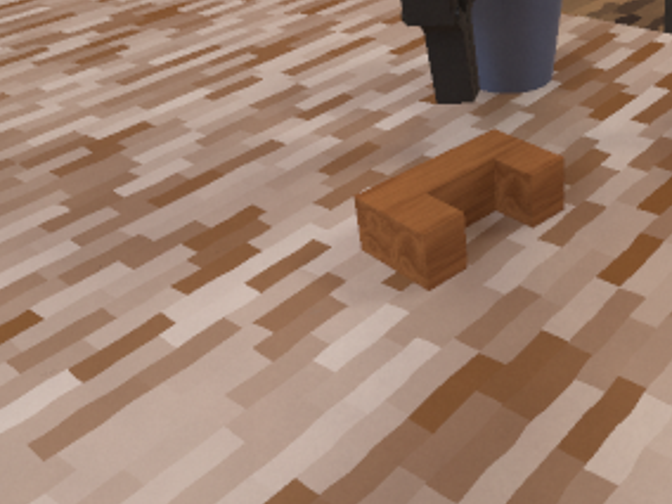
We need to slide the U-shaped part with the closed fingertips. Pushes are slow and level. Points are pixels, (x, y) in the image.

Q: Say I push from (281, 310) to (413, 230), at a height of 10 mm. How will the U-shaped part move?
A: It slides along with almost no turn.
